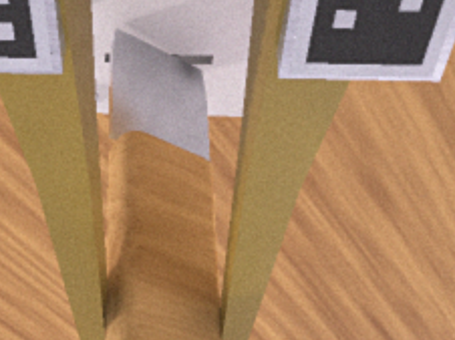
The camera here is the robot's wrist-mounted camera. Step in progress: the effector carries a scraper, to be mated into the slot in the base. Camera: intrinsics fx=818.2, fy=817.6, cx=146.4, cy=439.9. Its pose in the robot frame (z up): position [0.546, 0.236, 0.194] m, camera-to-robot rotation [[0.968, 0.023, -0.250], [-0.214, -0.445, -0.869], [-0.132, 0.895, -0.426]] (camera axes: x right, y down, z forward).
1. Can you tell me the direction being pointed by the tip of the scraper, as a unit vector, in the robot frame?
[-0.14, 0.03, -0.99]

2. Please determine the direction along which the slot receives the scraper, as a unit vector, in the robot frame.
[-0.10, 0.02, -0.99]

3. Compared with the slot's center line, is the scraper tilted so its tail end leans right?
yes

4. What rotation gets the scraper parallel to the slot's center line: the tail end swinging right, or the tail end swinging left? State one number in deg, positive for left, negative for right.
+2

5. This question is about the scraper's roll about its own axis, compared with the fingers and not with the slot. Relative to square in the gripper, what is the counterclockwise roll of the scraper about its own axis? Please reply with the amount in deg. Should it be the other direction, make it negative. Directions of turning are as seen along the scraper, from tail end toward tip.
-30

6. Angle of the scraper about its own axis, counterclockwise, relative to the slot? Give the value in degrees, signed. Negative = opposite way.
-30

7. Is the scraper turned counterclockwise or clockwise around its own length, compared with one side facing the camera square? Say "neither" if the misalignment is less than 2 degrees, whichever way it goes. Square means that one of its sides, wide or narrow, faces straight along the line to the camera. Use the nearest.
clockwise

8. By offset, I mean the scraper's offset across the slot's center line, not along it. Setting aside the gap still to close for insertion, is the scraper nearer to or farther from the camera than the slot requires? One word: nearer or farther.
nearer

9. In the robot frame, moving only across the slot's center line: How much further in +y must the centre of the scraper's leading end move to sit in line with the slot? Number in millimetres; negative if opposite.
-3

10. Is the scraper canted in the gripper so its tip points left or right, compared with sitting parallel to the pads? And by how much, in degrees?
2 degrees left

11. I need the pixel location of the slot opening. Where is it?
[158, 59]

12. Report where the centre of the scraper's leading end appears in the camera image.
[158, 50]

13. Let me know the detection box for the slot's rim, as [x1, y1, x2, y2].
[104, 53, 213, 64]

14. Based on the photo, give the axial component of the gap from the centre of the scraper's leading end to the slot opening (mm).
1

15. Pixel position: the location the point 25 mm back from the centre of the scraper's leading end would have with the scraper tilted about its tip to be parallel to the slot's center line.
[156, 130]

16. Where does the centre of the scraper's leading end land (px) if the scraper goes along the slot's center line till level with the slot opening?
[159, 48]
